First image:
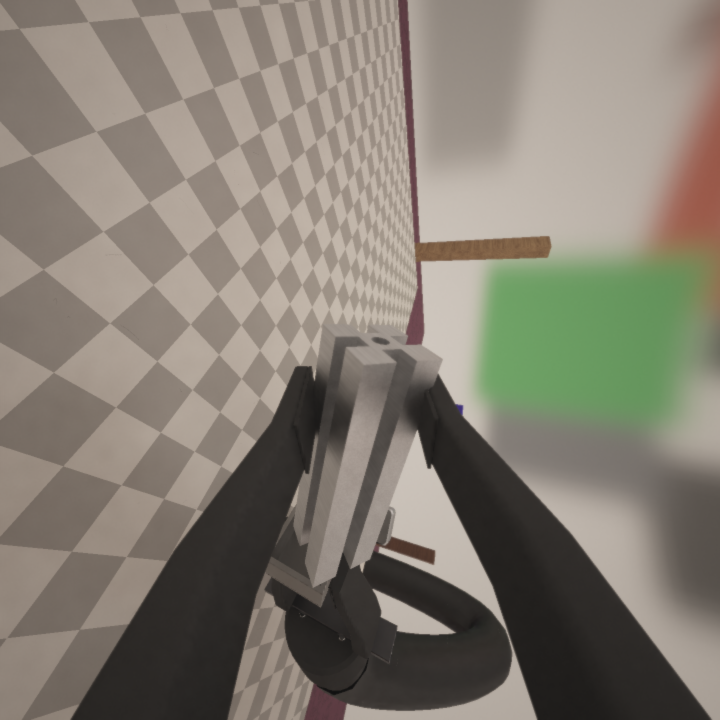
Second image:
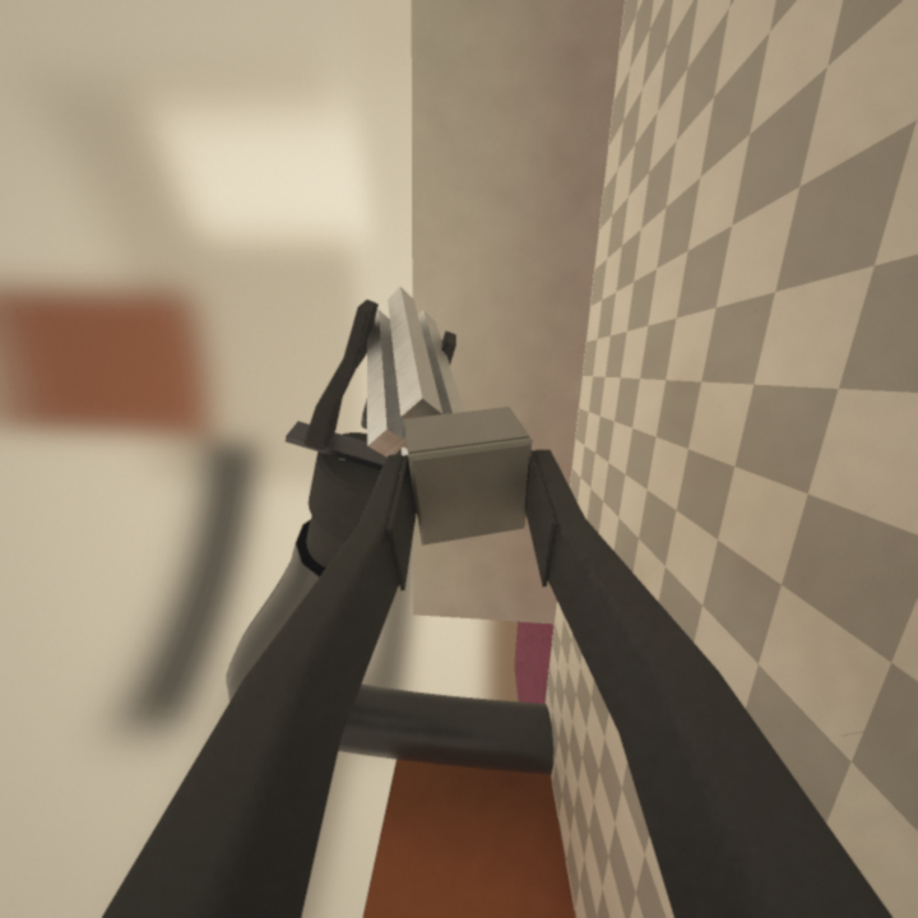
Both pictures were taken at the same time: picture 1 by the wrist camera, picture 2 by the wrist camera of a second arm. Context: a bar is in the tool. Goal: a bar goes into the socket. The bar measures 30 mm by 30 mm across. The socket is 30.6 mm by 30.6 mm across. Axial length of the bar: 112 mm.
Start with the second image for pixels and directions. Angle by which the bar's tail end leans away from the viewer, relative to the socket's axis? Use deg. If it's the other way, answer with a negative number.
-11
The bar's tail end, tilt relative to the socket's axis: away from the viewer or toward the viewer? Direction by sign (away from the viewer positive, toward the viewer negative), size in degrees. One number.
-11
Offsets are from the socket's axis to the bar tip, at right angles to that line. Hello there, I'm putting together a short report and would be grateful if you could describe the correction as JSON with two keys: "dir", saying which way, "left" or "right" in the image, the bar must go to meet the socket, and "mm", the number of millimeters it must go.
{"dir": "right", "mm": 12.7}
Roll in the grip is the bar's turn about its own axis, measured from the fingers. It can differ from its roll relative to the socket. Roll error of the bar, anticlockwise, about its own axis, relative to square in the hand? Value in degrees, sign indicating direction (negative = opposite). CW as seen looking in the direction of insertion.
28
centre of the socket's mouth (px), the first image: (309, 540)
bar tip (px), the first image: (330, 541)
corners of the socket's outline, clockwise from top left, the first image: (301, 503), (346, 526), (320, 585), (269, 555)
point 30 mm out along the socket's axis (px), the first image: (310, 515)
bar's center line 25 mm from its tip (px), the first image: (338, 510)
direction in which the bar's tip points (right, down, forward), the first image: [-0.20, 0.88, 0.42]
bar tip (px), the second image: (422, 442)
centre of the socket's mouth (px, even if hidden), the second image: (459, 456)
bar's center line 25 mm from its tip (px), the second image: (415, 405)
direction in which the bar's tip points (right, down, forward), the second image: [0.19, 0.70, -0.69]
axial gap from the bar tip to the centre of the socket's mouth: 15.5 mm
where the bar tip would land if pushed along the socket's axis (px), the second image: (425, 463)
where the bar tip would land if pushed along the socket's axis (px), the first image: (329, 553)
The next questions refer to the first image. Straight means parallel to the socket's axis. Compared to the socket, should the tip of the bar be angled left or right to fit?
Right.
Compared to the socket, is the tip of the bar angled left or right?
Left.
